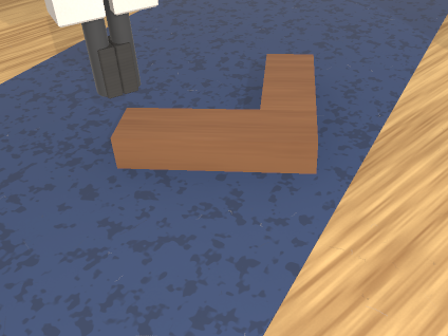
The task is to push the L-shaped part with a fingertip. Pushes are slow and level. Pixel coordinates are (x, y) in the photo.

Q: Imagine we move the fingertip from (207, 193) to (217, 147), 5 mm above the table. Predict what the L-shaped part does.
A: It slides, and turns clockwise by about 10° (seen from above).
